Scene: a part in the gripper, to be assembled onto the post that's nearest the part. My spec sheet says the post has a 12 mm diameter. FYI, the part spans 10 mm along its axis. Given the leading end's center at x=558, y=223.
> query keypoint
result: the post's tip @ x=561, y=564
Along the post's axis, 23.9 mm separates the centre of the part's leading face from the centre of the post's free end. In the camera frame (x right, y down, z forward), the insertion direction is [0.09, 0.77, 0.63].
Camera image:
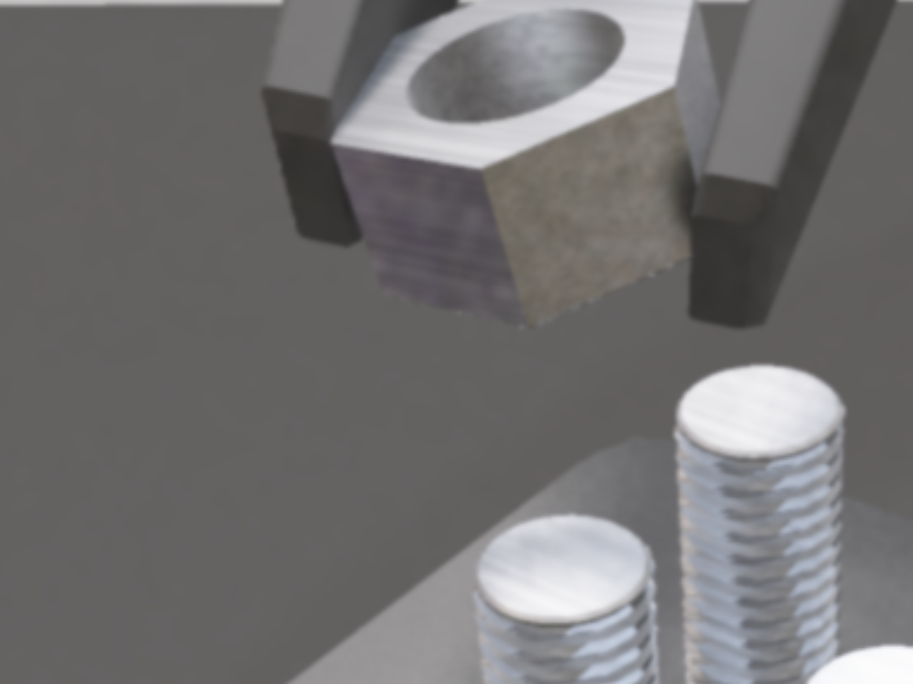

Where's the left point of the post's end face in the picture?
x=473, y=571

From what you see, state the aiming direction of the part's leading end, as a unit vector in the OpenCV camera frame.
[0.26, 0.73, 0.63]

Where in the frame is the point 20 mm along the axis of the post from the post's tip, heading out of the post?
x=539, y=291

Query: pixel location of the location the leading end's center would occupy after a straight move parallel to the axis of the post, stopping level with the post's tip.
x=583, y=556

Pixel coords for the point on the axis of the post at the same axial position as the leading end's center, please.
x=534, y=231

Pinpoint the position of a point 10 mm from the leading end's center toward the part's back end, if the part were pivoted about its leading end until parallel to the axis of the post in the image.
x=546, y=60

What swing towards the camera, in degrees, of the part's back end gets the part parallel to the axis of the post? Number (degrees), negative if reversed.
-2

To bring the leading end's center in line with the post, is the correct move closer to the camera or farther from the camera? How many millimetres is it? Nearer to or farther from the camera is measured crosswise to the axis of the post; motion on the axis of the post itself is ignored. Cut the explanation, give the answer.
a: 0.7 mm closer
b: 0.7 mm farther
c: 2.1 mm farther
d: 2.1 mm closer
a

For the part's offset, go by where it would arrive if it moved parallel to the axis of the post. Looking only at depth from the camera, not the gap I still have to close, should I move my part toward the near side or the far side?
Toward the near side.

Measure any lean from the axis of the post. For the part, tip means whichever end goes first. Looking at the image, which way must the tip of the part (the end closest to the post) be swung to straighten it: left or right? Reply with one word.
left

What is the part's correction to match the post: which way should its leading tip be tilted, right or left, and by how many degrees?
Left, 10 degrees
